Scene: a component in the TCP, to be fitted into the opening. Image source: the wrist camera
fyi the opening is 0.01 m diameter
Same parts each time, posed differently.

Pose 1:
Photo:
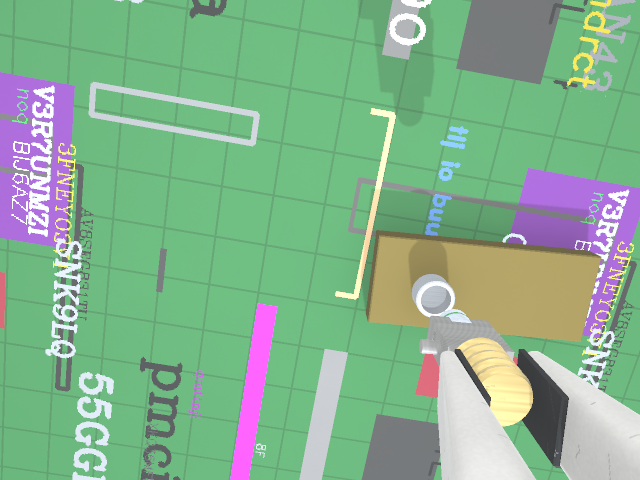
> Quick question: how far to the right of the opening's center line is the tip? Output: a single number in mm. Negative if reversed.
0.0
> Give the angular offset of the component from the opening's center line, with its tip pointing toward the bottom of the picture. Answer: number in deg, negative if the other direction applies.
0
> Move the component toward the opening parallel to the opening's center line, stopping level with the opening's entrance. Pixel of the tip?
[435, 299]

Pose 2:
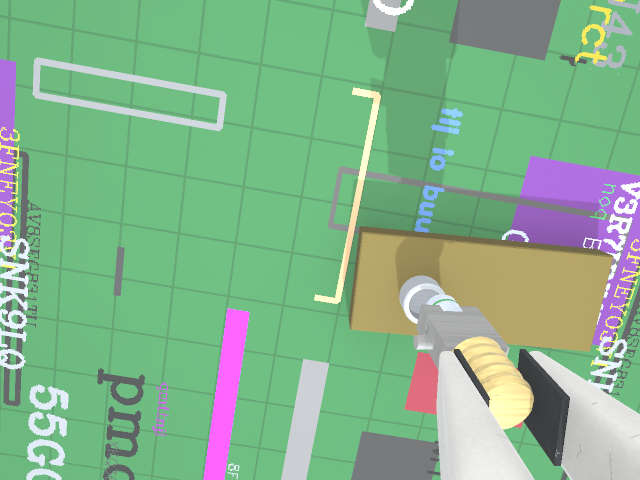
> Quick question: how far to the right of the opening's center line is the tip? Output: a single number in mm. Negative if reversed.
3.5
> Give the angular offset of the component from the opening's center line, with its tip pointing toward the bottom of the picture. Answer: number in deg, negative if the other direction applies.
-10
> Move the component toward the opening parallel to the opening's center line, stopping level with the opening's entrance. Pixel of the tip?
[438, 305]

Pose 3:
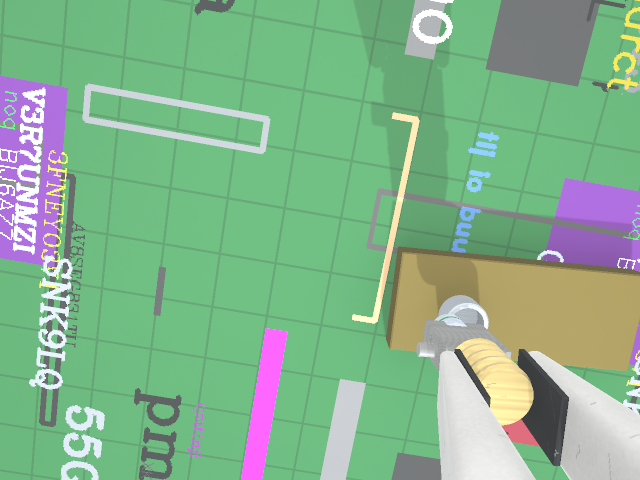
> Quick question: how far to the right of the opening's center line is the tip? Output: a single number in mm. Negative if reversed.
-6.5
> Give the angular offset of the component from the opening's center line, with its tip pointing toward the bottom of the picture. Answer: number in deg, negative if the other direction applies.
0
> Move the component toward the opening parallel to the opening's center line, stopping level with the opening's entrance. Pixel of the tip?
[444, 326]
